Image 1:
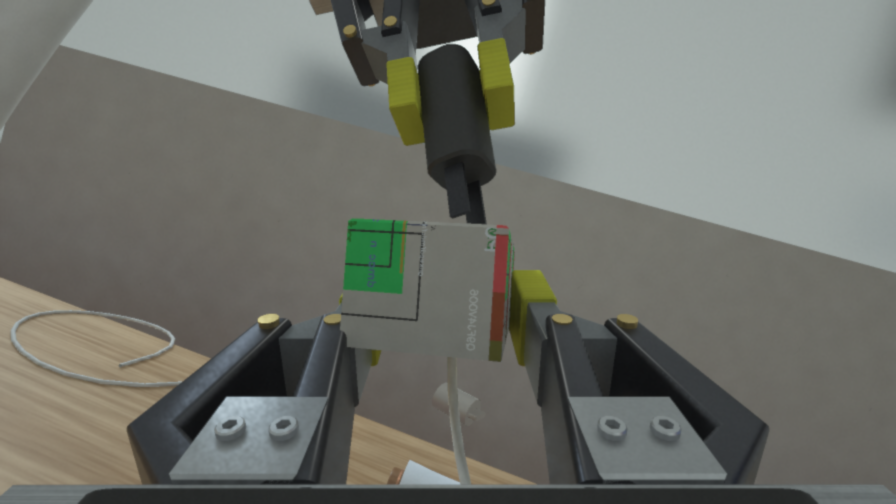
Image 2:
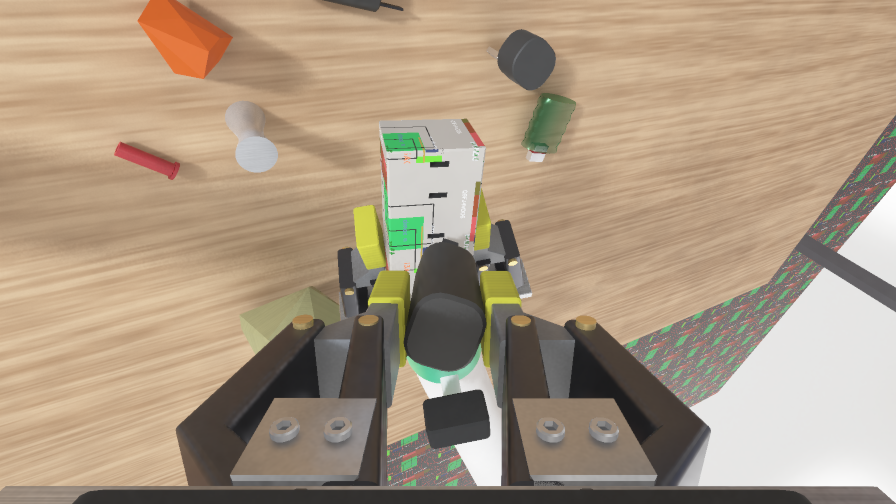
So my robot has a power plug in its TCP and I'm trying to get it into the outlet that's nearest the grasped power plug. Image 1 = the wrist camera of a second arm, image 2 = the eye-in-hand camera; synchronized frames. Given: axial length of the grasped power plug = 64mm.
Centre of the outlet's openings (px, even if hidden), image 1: [458, 237]
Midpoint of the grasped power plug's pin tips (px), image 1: [469, 223]
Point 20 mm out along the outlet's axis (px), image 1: [462, 174]
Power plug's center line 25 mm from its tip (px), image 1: [460, 156]
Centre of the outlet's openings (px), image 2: [435, 248]
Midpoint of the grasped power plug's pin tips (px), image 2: [445, 256]
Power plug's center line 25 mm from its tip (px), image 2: [444, 279]
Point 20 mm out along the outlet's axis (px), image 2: [445, 280]
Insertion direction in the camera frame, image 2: [-0.21, -0.61, 0.77]
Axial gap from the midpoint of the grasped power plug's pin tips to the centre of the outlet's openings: 4.6 mm
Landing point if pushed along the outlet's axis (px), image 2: [442, 249]
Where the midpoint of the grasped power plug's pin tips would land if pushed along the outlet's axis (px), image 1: [468, 238]

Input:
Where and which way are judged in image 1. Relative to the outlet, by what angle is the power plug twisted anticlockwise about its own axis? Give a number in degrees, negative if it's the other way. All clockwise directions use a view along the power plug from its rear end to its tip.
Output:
-18

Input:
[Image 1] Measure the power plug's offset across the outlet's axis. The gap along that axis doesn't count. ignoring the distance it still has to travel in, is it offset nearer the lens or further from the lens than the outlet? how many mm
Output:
nearer the lens, 1.1 mm

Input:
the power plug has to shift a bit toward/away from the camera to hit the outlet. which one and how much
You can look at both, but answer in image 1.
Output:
away, 1.1 mm

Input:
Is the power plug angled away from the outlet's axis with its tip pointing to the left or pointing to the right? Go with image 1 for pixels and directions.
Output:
Right

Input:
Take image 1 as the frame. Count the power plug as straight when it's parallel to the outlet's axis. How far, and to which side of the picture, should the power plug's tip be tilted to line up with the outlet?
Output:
10° to the left

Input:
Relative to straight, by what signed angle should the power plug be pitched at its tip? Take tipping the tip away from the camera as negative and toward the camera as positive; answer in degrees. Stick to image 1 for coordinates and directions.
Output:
-21°

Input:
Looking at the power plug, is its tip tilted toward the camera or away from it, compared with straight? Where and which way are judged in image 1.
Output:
toward

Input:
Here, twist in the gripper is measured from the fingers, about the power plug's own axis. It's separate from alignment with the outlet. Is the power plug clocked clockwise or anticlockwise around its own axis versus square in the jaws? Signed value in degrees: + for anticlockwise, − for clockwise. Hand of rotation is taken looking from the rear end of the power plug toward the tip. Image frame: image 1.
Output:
-19

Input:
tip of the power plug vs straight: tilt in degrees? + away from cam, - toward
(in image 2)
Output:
+22°

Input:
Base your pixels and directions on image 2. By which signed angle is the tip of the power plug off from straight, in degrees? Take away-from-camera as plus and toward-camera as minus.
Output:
+22°
